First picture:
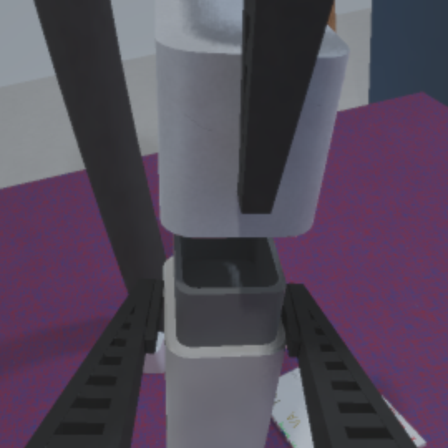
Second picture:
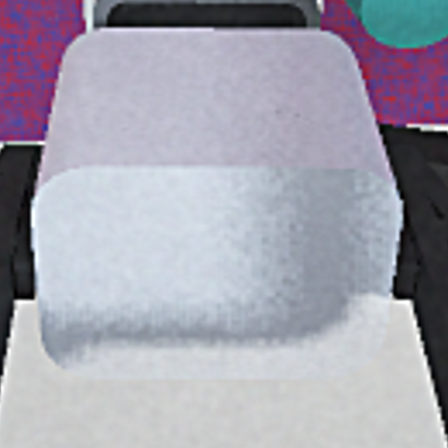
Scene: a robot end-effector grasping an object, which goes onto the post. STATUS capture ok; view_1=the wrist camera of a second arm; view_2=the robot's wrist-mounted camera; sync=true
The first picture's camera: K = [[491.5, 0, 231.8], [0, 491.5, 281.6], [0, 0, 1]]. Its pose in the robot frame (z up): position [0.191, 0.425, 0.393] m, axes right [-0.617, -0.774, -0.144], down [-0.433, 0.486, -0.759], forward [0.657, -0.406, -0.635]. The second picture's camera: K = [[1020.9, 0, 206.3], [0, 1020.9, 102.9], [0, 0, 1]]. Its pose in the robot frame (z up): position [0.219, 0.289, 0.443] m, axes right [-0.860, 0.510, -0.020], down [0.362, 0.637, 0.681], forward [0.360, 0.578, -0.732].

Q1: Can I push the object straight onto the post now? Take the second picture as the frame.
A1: Yes. It's lined up and straight, so slide it straight on.
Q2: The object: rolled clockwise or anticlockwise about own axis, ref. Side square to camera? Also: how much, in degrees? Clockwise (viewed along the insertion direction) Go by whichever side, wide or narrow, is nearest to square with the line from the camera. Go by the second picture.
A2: 4 degrees clockwise
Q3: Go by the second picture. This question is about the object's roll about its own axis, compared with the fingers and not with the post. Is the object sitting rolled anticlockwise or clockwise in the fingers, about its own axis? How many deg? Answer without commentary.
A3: 0 degrees
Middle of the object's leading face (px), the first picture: (229, 184)
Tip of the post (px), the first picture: (225, 246)
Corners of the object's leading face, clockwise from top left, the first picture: (159, 143), (280, 145), (319, 237), (160, 239)
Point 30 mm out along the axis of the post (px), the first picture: (235, 124)
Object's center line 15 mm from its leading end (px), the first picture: (235, 117)
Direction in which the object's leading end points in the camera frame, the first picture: [-0.07, 0.76, 0.65]
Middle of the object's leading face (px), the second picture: (208, 125)
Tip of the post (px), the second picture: (205, 66)
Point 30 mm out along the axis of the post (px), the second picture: (211, 180)
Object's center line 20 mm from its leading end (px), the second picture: (212, 213)
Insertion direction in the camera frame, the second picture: [-0.02, -0.51, 0.86]
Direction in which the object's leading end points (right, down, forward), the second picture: [-0.02, -0.51, 0.86]
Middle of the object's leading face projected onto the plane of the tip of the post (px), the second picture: (205, 67)
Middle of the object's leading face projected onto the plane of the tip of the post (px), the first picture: (225, 246)
